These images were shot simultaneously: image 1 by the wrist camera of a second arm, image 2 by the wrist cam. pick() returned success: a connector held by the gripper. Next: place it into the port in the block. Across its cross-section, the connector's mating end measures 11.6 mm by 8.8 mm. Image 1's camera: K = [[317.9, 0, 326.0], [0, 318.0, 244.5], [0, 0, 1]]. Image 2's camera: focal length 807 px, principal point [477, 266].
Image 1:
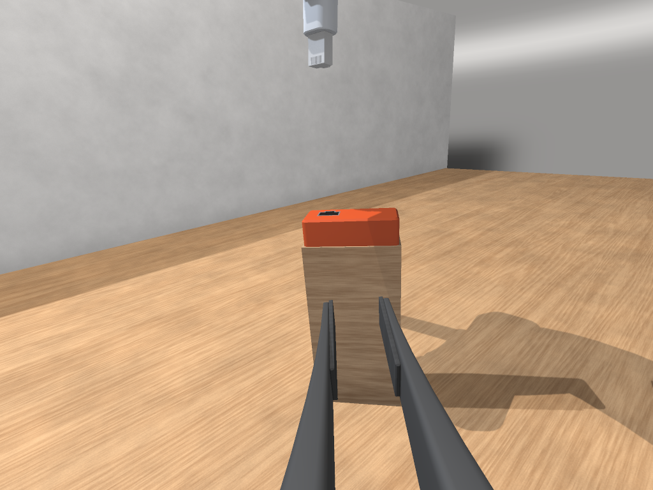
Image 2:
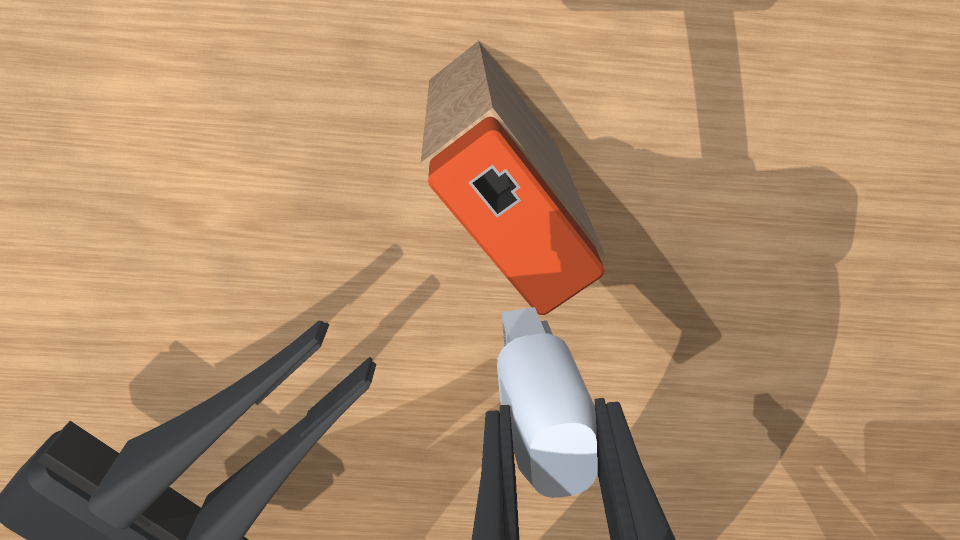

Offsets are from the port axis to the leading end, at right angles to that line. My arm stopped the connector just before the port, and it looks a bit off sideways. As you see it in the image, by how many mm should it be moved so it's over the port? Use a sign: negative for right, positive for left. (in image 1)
+1 mm

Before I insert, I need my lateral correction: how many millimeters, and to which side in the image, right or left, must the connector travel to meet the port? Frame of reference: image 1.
1 mm, left

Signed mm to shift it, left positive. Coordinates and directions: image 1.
1 mm

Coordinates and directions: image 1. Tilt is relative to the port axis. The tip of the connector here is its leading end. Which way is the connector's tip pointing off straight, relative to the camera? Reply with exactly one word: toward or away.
toward

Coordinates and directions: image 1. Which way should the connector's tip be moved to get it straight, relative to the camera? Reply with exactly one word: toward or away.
away

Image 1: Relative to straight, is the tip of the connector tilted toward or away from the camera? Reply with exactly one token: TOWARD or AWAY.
TOWARD

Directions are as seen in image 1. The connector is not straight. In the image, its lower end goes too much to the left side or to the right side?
left
